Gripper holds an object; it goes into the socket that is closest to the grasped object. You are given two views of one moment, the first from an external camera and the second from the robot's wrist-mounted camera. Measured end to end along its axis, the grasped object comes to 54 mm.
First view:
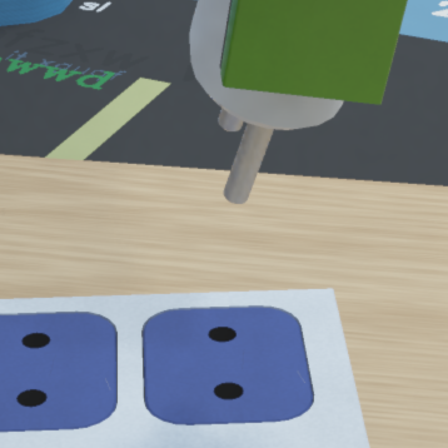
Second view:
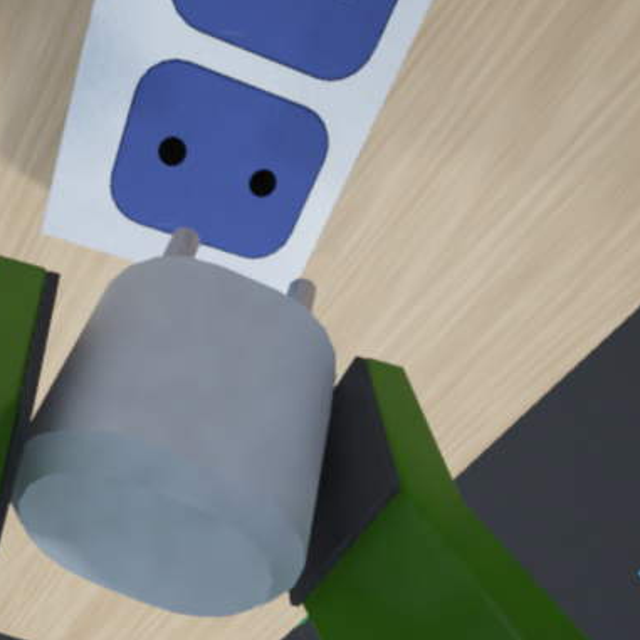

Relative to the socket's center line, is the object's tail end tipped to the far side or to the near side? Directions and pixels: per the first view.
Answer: near side
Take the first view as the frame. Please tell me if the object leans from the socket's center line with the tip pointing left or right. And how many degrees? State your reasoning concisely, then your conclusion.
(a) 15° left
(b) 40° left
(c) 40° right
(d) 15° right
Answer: Tip at (231,160)
10 mm back along its center line: (247,116)
If it were straight, that would be at (232,107)
The difference has a component of 15.3 px right
At about 5.9 px/mm, that's 15.3 / 5.9 = 2.6 mm
Its tail end leans asin(2.6 / 10) = 15° that way, so its tip points left
Answer: a
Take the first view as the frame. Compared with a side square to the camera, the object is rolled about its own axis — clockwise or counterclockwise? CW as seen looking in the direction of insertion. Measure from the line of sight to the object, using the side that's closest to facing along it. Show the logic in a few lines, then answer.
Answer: Across its tip, its midline runs from (220,158) to (243,162)
Square to the camera, that would run from (220,156) to (243,164)
So it's rolled about 16° counterclockwise
Answer: counterclockwise
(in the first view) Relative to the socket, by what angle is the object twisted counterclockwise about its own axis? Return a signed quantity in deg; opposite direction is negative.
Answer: +1
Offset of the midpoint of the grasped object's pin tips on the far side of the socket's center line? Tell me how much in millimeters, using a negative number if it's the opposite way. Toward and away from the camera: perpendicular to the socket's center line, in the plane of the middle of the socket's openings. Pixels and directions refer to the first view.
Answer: +0.6
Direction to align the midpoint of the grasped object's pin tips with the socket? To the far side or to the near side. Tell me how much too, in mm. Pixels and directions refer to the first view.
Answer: 0.6 mm to the near side
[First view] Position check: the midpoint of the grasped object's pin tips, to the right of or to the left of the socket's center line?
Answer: right
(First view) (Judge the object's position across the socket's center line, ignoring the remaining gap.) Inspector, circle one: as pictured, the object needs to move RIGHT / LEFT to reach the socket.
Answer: Left
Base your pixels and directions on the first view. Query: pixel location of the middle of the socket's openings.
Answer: (225,361)
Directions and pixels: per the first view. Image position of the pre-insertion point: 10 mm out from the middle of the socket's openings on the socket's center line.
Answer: (225,317)
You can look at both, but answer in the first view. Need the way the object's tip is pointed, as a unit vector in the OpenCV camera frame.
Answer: [-0.26, 0.64, 0.72]
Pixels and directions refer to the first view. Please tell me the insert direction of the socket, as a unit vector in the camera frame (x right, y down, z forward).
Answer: [0.00, 0.82, 0.58]
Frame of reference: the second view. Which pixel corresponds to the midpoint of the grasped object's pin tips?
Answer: (245,263)
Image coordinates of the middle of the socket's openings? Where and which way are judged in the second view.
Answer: (218,167)
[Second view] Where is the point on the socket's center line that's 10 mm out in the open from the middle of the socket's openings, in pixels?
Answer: (223,184)
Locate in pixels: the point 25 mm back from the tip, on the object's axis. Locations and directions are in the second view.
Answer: (207,370)
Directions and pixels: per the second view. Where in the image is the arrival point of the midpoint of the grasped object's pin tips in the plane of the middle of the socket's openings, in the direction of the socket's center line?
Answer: (218,174)
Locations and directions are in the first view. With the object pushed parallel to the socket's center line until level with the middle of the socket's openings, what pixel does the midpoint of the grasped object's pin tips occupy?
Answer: (231,360)
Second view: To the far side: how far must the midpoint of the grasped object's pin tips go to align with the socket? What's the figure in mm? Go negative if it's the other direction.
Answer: -1.2
